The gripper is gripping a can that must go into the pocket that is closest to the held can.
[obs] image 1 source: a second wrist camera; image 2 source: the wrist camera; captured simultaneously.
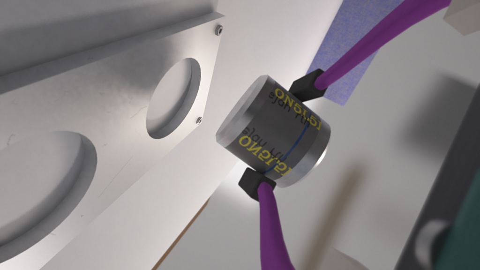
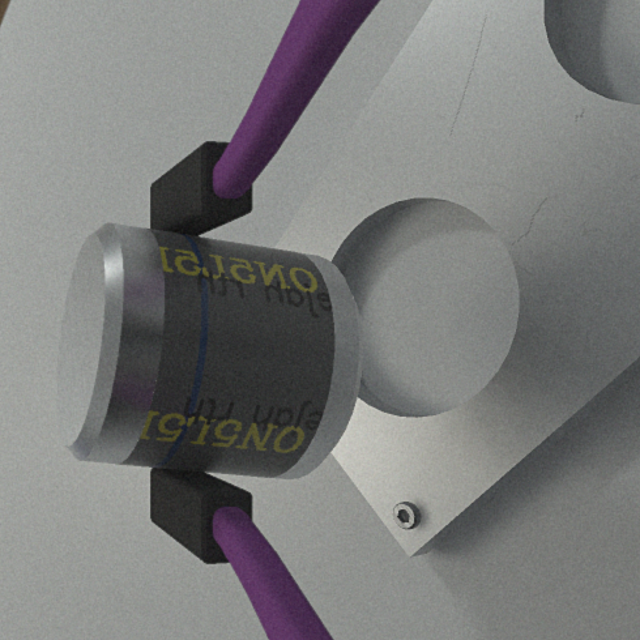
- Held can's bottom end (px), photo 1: (237, 105)
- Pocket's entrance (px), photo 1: (176, 100)
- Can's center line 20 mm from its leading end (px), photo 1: (272, 132)
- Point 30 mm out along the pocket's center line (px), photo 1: (233, 130)
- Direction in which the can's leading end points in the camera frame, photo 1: [-0.79, -0.59, -0.16]
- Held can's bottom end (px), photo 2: (304, 368)
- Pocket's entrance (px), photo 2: (406, 308)
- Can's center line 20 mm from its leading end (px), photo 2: (191, 354)
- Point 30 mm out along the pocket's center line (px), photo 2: (290, 302)
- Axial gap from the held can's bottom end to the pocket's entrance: 25.9 mm
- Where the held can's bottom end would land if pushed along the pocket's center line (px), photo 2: (402, 366)
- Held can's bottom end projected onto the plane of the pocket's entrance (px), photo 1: (189, 80)
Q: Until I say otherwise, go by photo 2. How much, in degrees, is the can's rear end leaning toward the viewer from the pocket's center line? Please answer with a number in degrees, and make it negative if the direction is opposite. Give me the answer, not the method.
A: -19
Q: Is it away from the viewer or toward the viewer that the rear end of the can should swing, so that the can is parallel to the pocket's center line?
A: Toward
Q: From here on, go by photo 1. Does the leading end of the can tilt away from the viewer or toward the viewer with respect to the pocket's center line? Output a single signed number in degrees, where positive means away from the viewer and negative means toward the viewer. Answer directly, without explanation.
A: -18
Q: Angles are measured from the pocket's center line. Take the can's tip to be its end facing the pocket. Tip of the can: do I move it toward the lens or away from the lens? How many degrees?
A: Away from the lens, 18°
